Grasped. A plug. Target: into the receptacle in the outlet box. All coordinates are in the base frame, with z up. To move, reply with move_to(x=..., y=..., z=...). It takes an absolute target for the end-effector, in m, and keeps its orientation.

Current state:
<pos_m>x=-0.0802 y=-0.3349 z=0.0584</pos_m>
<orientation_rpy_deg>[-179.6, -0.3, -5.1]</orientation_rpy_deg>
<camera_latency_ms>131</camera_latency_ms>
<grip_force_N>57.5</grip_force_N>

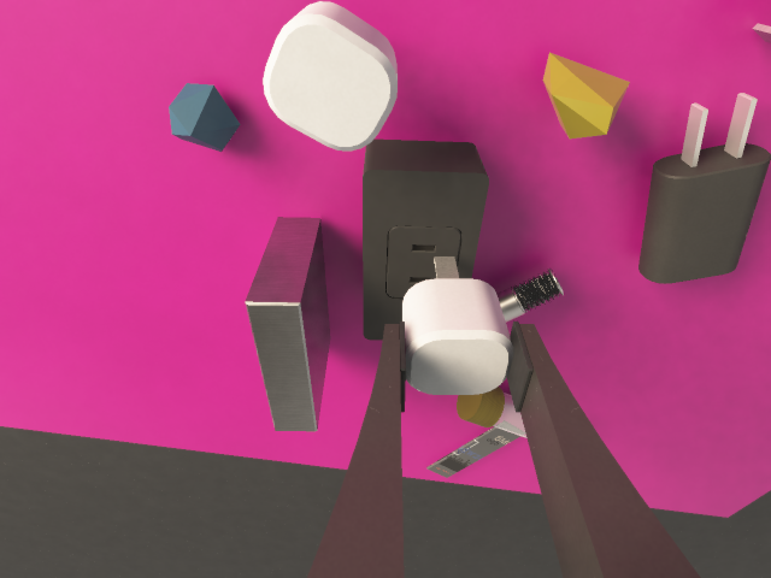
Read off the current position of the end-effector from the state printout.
x=-0.0802 y=-0.3349 z=0.0584
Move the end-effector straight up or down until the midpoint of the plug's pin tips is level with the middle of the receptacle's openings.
move_to(x=-0.0802, y=-0.3349, z=0.0563)
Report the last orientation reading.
[-179.6, -0.3, -5.1]
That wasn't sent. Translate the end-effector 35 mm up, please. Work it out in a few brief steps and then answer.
Now at x=-0.0802 y=-0.3349 z=0.0584
Move by x=0.0000 y=0.0000 z=0.0350
x: -0.0802 + 0.0000 = -0.0802
y: -0.3349 + 0.0000 = -0.3349
z: 0.0584 + 0.0350 = 0.0934
Final answer: move_to(x=-0.0802, y=-0.3349, z=0.0934)
